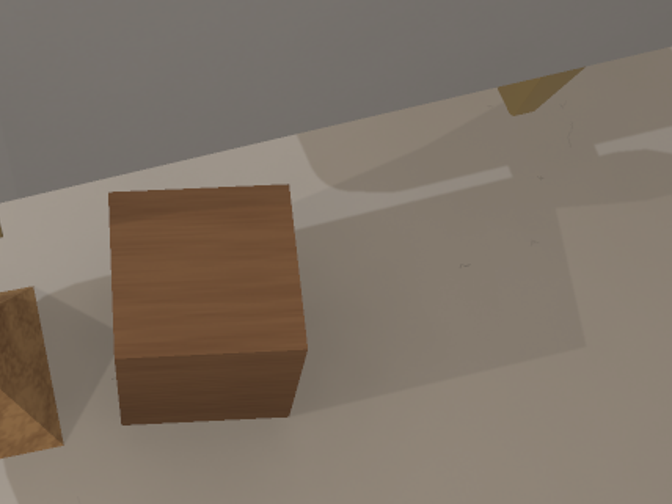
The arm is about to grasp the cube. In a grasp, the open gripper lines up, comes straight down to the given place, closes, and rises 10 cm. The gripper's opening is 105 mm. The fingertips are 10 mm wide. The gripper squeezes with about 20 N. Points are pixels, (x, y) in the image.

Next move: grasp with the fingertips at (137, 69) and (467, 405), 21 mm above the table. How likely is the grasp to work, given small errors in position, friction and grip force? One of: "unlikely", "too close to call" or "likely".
unlikely
